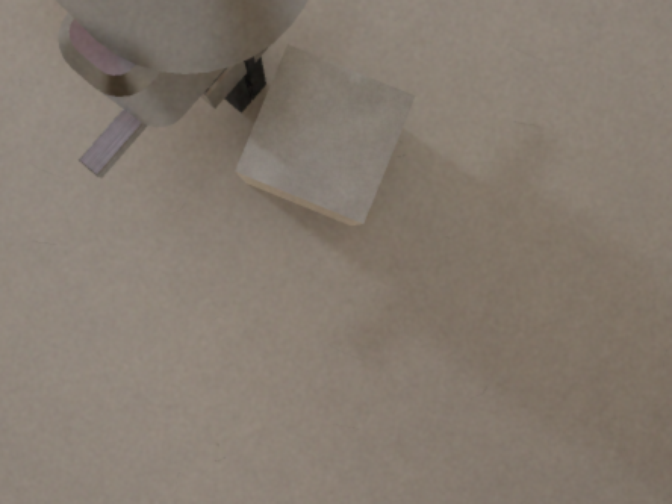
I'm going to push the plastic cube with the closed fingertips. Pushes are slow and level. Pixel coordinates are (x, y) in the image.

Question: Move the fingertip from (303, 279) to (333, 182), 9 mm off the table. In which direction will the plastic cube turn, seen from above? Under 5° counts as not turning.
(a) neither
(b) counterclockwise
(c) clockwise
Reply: b

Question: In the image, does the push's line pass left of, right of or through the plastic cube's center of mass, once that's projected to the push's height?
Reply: Right of it

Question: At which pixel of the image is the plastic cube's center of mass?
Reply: (322, 143)

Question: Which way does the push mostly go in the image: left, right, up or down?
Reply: up
